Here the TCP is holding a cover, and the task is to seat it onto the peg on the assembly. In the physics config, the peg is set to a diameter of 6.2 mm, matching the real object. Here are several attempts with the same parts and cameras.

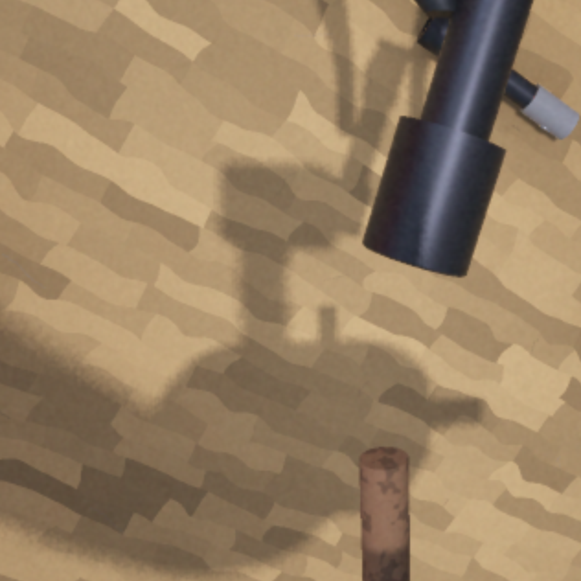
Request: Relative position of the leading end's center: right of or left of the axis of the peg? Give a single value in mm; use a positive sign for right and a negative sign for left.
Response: +4
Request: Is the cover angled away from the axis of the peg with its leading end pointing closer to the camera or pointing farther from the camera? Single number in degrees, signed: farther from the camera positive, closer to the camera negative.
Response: -5
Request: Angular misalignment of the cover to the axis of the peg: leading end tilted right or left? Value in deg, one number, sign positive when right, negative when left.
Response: -18

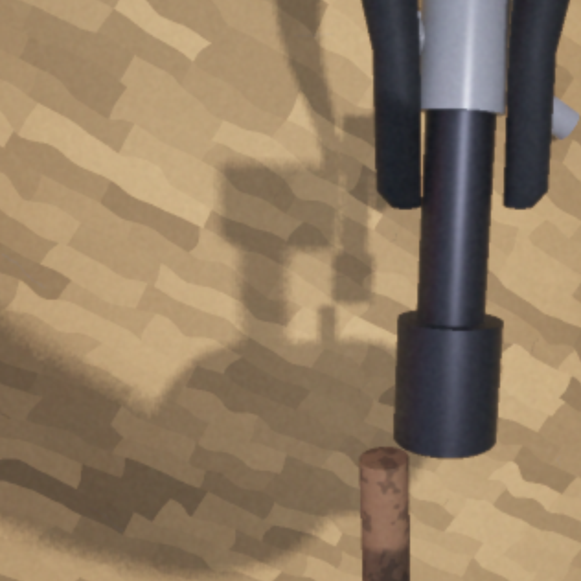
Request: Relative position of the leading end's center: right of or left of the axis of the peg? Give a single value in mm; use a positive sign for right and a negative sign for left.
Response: +8
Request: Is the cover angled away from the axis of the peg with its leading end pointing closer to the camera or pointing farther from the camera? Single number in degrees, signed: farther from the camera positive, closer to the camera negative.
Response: -5
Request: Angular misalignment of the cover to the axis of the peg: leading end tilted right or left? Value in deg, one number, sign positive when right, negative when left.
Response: -3

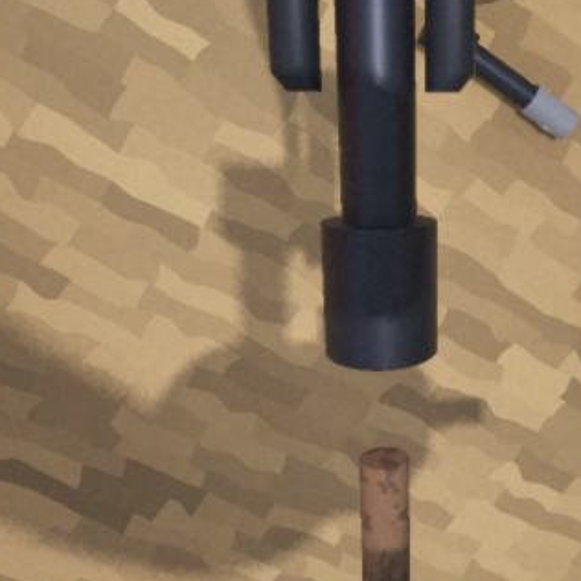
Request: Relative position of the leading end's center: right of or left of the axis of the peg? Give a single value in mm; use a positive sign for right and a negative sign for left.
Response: 0
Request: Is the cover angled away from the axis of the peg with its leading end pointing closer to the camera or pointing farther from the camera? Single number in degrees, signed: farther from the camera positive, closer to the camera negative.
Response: 0
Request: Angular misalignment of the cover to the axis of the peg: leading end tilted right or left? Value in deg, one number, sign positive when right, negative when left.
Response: 0

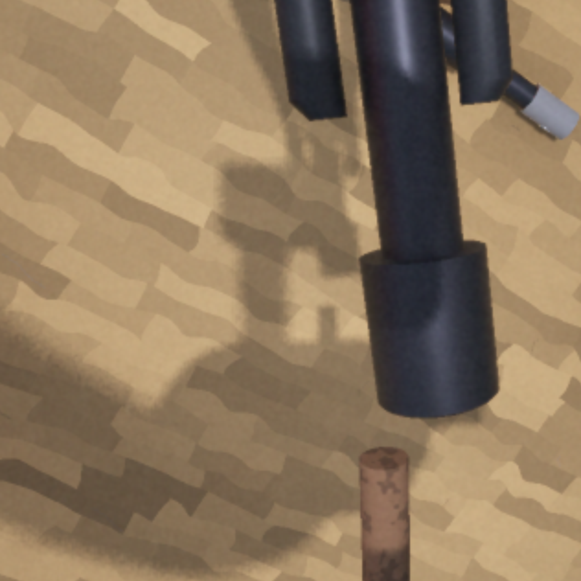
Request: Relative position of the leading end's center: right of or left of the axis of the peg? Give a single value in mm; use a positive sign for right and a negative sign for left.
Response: +6
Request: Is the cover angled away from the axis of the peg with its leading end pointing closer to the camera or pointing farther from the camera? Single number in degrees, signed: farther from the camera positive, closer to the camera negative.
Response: -1
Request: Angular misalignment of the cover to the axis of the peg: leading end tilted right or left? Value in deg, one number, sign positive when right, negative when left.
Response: +6

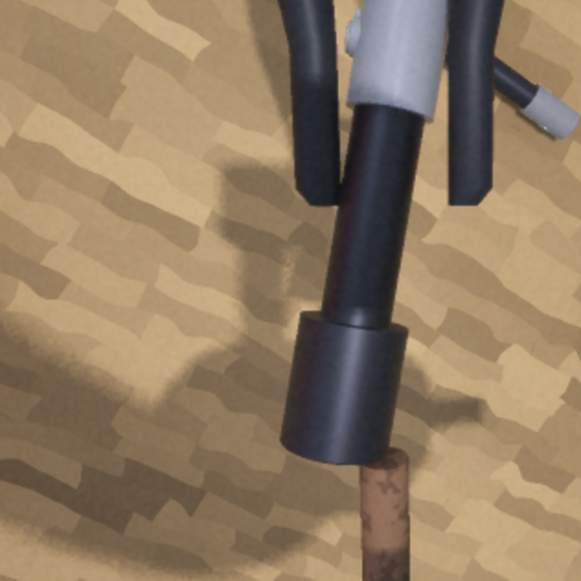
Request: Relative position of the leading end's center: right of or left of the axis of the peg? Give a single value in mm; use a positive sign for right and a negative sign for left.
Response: -6
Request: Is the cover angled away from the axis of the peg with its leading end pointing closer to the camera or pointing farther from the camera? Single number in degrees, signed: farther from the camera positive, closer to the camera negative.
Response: -9
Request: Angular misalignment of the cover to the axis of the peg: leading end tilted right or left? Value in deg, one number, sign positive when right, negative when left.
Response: -11

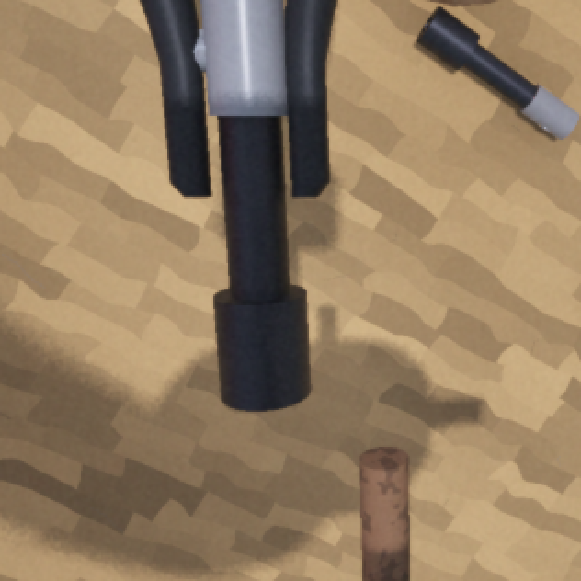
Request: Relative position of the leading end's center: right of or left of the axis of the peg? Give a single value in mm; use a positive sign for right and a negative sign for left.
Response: -15
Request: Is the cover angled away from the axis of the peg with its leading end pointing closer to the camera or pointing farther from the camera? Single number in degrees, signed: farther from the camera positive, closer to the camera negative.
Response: 0
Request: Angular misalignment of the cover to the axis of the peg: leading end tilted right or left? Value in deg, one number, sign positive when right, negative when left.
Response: 0

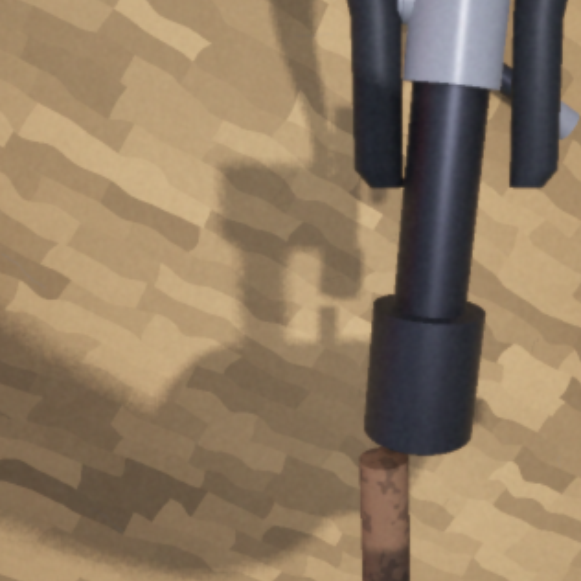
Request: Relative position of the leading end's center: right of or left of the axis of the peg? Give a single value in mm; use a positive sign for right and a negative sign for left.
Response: +4
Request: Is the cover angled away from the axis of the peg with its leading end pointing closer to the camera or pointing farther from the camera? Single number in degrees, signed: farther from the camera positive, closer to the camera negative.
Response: 0
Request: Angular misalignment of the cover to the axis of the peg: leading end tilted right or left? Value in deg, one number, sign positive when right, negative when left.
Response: -6

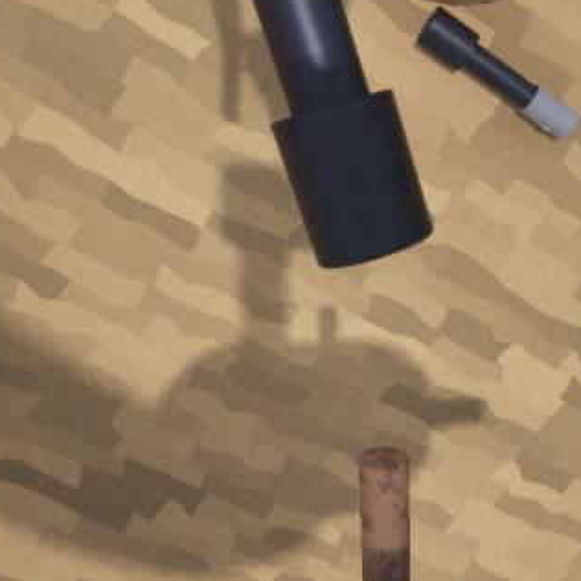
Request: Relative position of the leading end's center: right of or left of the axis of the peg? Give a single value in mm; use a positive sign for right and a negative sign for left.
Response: 0
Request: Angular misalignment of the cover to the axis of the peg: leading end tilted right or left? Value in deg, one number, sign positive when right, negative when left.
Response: +16
